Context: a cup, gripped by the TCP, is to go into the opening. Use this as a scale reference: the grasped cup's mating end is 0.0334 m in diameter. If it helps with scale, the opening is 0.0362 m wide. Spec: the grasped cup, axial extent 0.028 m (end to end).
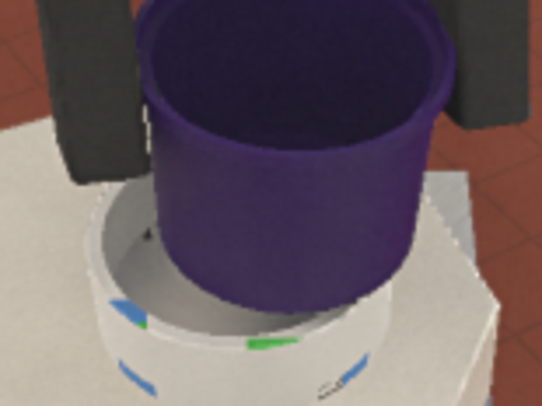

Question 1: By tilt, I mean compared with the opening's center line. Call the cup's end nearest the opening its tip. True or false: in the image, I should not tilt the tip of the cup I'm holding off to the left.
True

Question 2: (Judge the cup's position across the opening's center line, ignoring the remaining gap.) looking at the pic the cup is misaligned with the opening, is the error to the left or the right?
to the right

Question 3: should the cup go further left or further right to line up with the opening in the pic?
further left

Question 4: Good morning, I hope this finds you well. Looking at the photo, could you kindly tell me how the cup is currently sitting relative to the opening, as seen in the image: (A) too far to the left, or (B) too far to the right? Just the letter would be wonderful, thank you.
B
